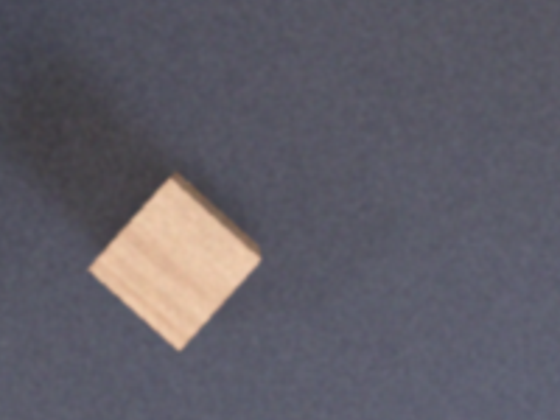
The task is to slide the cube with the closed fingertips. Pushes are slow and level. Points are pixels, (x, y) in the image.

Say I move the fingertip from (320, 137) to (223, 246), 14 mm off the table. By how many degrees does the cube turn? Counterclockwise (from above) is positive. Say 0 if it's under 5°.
-22
